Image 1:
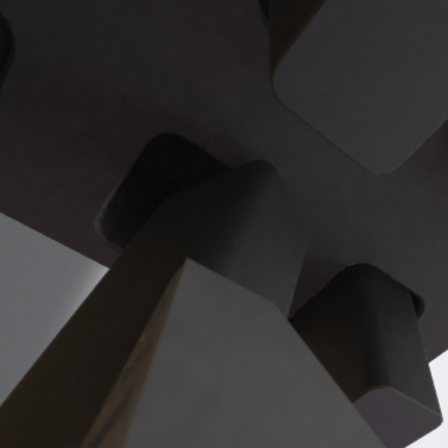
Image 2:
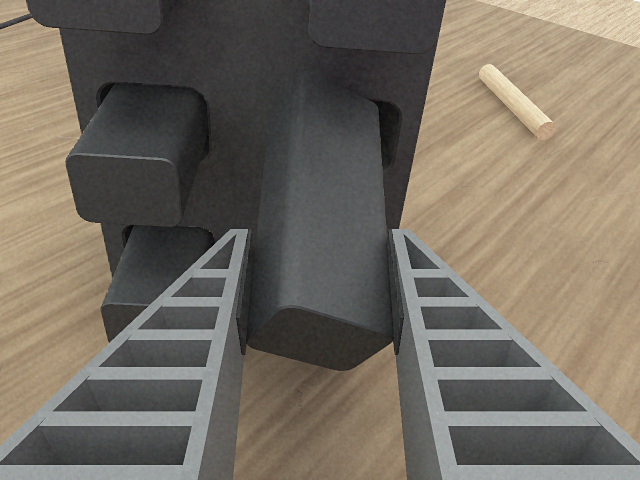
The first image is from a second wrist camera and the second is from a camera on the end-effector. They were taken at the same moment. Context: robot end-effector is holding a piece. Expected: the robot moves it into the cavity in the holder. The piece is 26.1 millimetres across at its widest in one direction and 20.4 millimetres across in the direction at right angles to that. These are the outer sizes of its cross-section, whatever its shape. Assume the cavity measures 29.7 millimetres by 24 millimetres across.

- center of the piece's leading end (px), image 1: (234, 224)
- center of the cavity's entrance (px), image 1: (176, 215)
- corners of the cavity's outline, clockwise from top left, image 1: (161, 123), (268, 196), (189, 287), (89, 233)
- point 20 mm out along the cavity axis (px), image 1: (165, 278)
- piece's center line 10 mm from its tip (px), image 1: (222, 248)
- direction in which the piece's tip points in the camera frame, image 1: [0.15, -0.62, 0.77]
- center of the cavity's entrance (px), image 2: (345, 138)
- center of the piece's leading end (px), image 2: (323, 112)
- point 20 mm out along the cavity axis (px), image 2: (348, 175)
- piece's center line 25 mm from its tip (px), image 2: (322, 178)
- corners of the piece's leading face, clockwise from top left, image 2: (299, 65), (383, 106), (344, 152), (265, 118)
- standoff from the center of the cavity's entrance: 3.3 mm
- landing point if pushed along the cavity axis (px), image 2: (323, 107)
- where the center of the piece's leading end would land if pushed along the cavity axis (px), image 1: (235, 215)
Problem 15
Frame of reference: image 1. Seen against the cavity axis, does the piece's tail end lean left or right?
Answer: left
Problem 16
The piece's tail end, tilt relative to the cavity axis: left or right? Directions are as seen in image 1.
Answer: left
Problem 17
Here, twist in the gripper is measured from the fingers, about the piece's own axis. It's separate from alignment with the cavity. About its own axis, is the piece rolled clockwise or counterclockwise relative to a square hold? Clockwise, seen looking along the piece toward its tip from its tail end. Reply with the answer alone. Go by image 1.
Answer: clockwise
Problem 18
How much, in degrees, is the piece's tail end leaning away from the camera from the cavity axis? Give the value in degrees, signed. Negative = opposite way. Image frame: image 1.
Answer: -6
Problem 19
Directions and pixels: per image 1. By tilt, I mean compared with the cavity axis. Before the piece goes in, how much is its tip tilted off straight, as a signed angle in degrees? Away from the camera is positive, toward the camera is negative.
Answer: +6°
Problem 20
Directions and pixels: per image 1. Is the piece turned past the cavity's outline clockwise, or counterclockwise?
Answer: clockwise
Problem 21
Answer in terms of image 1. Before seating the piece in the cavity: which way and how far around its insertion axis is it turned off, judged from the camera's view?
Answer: clockwise 26°
